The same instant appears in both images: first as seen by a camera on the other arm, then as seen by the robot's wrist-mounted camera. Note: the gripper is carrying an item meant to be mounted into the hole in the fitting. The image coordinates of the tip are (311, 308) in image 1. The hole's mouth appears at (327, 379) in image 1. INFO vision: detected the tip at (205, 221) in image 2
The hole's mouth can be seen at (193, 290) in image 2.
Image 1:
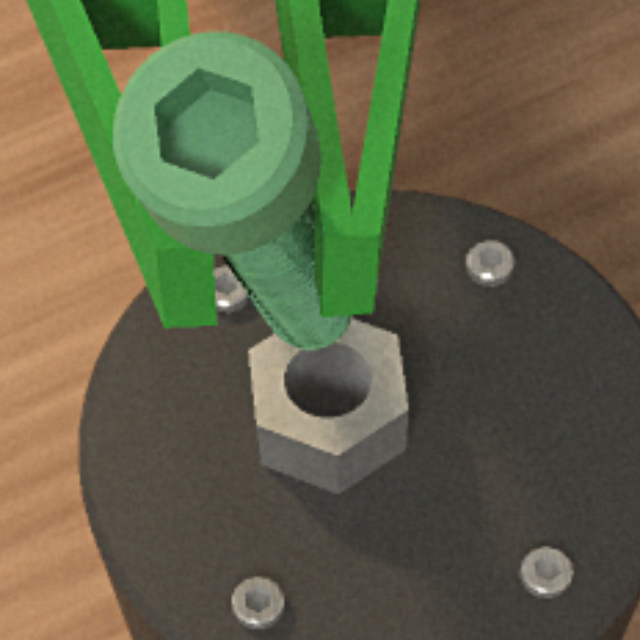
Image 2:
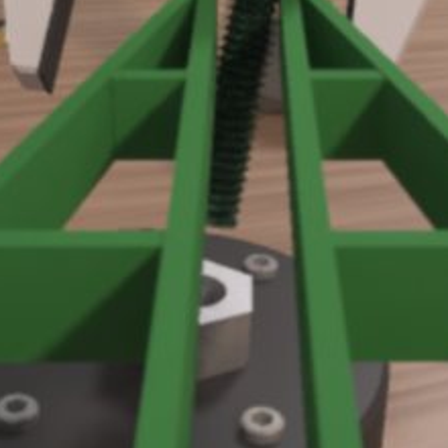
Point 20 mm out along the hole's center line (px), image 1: (323, 248)
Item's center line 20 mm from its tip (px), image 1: (269, 233)
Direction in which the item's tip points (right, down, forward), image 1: [0.13, 0.06, 0.99]
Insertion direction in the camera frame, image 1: [0.00, 0.38, 0.93]
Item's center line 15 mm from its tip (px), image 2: (233, 99)
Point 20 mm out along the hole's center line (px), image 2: (200, 141)
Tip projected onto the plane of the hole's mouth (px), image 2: (202, 295)
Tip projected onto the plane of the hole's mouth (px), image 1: (314, 370)
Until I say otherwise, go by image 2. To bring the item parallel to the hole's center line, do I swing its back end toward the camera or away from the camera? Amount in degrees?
17.6° toward
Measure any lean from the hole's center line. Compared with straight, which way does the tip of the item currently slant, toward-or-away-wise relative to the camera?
Toward the camera
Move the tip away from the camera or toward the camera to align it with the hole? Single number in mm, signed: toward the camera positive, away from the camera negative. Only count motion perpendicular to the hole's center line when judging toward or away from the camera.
-1.2
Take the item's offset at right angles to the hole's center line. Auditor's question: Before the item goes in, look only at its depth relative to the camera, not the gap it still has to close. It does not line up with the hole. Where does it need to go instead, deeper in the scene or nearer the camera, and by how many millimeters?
Deeper in the scene, 1.2 mm
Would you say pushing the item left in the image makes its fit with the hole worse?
No
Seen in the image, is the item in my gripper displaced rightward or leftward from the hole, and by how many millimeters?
Rightward, 1.1 mm
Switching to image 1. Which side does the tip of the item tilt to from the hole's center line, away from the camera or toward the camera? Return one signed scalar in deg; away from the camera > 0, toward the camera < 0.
18.5
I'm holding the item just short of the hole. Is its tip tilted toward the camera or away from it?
Away from the camera.
